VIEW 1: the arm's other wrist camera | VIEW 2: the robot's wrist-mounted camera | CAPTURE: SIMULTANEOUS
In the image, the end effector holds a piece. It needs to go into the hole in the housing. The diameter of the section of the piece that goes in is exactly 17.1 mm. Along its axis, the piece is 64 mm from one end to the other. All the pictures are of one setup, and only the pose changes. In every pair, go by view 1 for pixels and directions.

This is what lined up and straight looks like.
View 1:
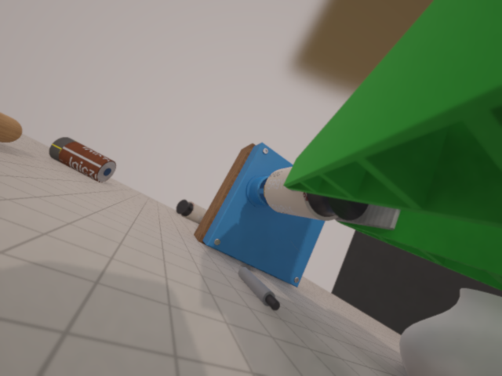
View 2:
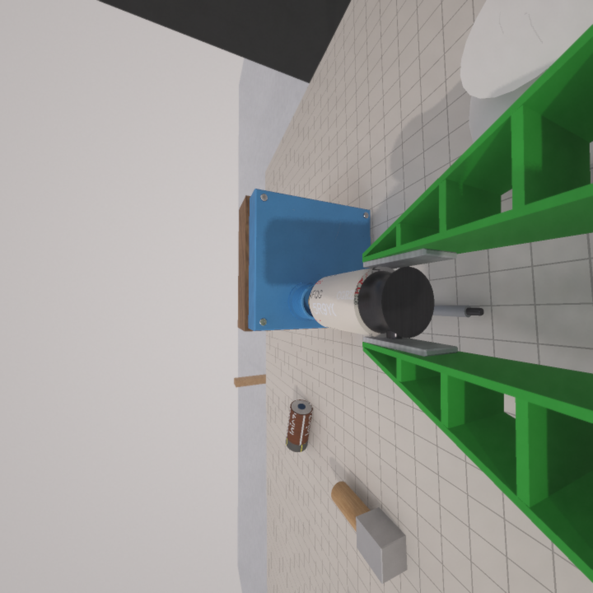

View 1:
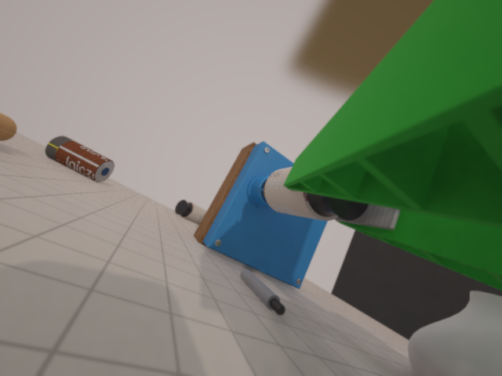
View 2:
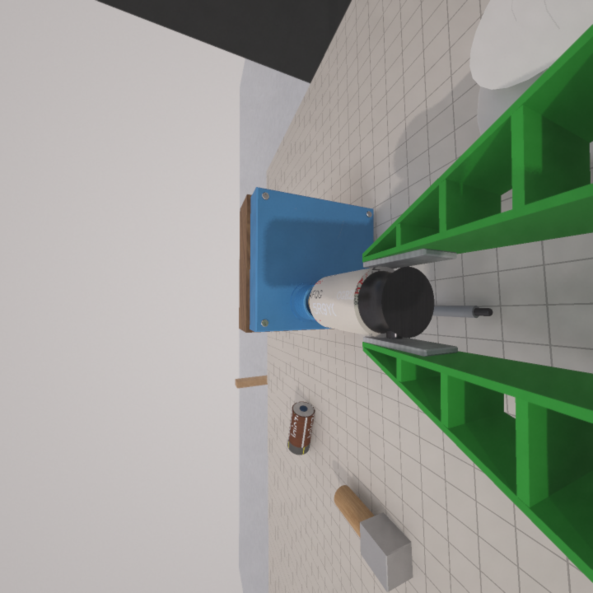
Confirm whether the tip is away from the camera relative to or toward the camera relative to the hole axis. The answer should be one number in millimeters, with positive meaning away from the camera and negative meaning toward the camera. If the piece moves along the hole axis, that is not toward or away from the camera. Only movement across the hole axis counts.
0.3
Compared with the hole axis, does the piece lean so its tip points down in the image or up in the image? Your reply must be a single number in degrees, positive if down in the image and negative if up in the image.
-0.1
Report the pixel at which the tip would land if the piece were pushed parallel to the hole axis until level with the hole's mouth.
(273, 191)
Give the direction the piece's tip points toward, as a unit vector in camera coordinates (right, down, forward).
[-0.39, 0.02, 0.92]

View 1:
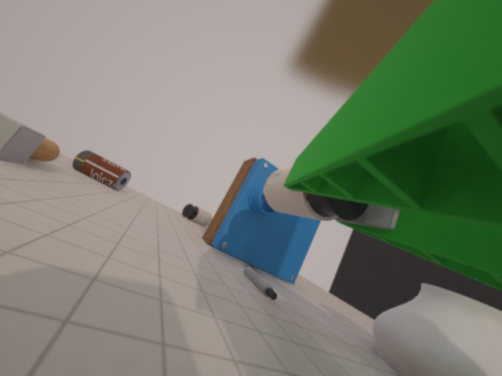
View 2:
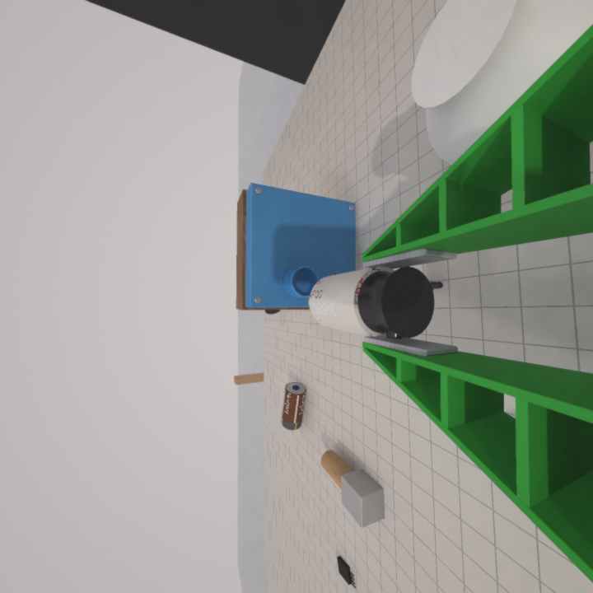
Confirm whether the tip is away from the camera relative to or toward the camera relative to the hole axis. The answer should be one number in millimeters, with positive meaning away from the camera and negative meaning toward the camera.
-11.5
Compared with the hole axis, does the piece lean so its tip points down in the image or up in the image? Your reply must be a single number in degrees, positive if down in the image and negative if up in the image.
0.0
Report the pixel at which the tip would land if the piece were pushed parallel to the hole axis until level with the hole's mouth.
(258, 191)
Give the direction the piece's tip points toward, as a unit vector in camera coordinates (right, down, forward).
[-0.39, 0.02, 0.92]

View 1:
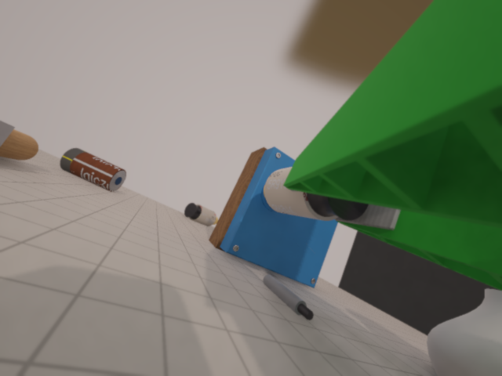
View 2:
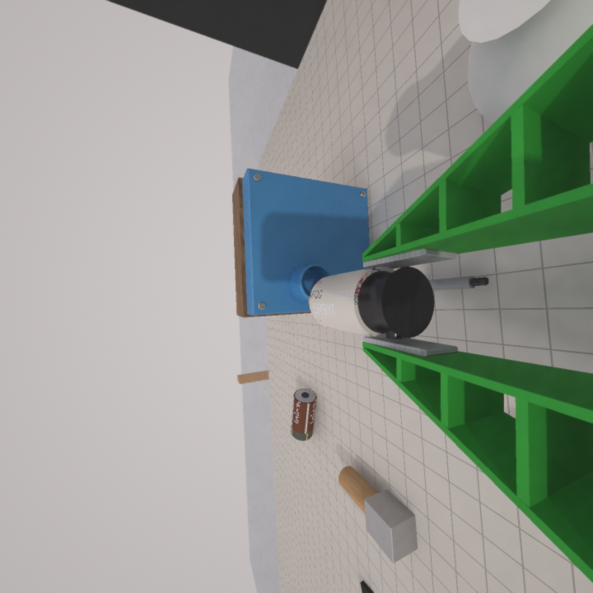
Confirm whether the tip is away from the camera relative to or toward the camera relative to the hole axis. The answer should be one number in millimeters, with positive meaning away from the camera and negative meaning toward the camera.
-11.2
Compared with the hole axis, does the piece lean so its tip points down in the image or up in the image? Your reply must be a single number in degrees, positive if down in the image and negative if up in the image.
0.0
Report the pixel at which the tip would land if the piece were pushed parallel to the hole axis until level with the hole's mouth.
(273, 191)
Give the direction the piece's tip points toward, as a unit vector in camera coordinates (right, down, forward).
[-0.39, 0.02, 0.92]

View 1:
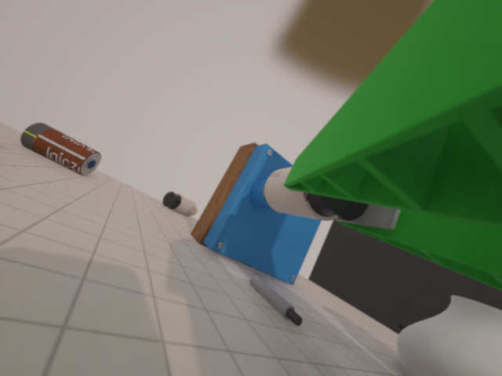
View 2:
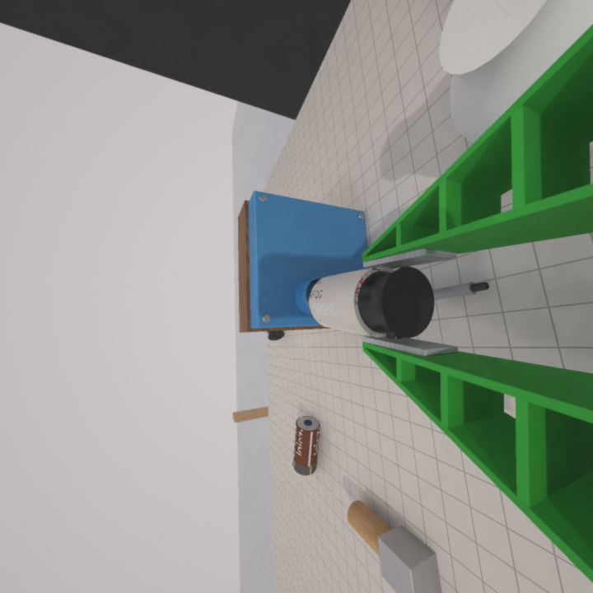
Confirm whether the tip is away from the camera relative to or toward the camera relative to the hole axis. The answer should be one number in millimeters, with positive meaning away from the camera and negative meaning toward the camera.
-3.9
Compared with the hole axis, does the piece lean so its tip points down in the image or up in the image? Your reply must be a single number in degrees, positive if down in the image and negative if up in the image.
3.5
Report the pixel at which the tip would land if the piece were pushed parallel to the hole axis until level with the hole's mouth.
(272, 190)
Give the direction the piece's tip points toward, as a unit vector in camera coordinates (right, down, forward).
[-0.39, 0.02, 0.92]

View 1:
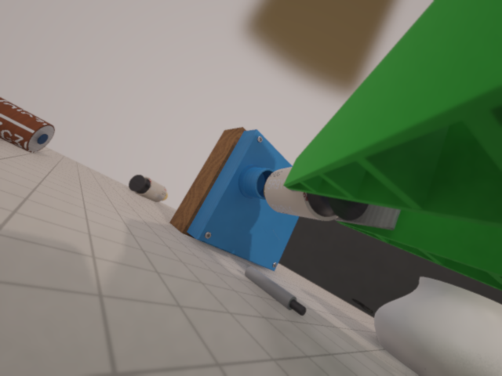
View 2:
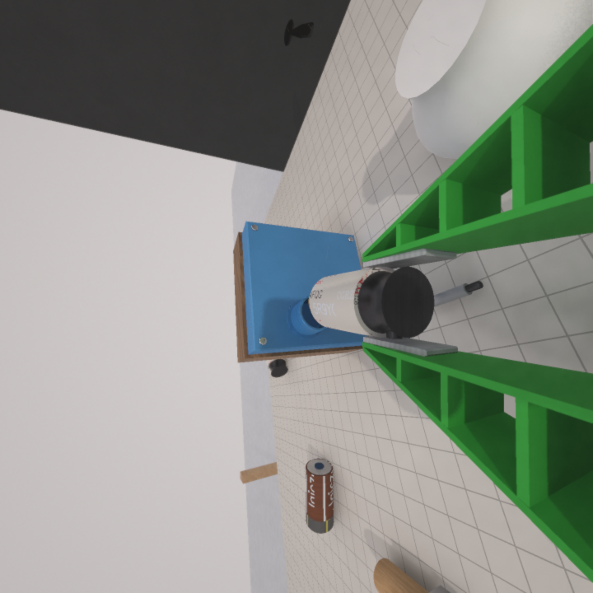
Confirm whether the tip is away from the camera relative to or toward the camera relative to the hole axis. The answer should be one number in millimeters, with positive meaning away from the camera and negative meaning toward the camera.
4.3
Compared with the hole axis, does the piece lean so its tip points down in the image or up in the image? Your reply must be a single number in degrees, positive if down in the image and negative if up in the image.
6.2
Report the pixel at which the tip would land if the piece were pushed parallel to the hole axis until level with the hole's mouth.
(270, 190)
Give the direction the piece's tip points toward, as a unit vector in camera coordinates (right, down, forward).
[-0.39, 0.02, 0.92]
